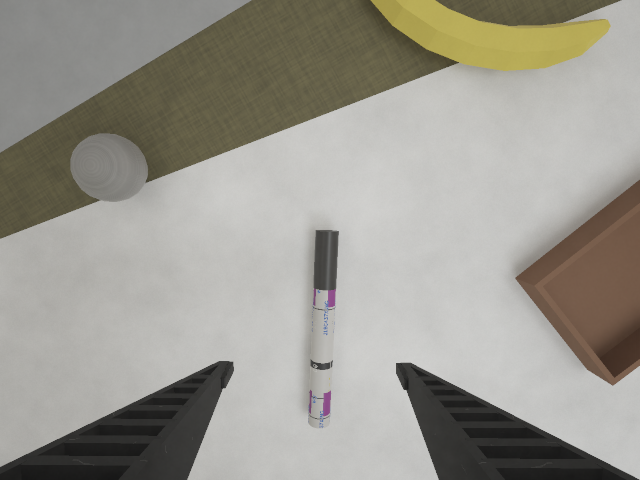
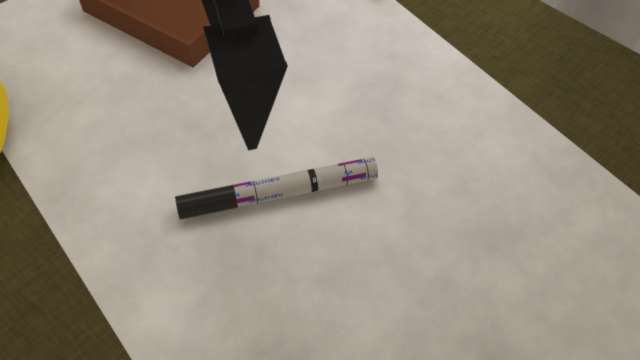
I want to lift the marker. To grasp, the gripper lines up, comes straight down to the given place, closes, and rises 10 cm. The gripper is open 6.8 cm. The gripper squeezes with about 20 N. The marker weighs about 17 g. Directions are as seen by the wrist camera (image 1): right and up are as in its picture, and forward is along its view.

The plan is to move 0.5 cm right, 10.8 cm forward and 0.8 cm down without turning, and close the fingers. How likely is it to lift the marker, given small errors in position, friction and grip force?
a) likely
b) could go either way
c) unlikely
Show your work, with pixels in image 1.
Open fingertips: (276, 325) and (372, 326)
Their height above the table: 0.7 cm
Way in: clear.
The fingers overlap it by 0.9 cm from their tips.
Width at the pads: 1.5 cm
Once gripped, the pads press on it head-on.
Weight: about 17 g
Center of mass: (323, 328), 0.2 cm horizontally from the middle of where it's gripped
The pads can hold that.
Answer: a

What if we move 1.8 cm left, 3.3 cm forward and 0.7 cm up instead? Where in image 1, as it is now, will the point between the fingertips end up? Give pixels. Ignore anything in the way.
(281, 330)

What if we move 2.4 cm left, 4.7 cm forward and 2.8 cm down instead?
(272, 388)

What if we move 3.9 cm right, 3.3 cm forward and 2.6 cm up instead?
(391, 293)
